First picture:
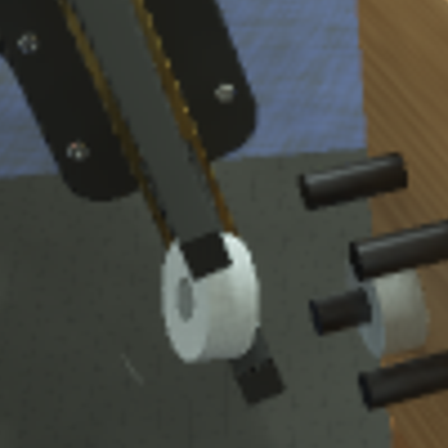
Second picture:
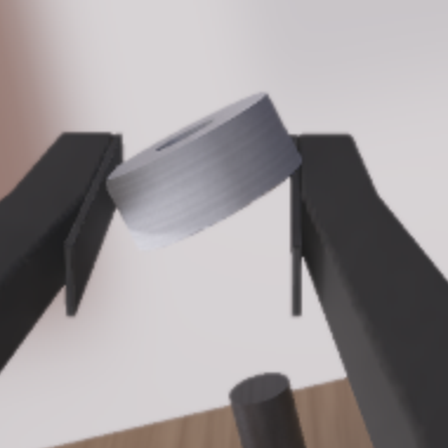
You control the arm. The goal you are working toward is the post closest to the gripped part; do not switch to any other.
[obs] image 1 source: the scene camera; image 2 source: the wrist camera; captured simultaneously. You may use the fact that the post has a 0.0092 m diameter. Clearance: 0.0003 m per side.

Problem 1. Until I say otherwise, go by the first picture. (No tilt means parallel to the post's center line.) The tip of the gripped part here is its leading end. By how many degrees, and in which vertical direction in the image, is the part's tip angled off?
9° down

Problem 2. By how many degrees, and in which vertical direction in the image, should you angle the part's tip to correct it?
9° up

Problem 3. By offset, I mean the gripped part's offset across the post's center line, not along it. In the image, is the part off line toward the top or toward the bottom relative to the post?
Toward the bottom

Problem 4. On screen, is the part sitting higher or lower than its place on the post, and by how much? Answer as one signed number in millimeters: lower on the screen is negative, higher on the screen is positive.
-1 mm

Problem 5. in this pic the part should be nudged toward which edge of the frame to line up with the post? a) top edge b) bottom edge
a

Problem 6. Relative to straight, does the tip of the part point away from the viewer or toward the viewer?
away

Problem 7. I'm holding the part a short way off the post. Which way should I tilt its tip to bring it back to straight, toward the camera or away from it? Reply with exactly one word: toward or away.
toward
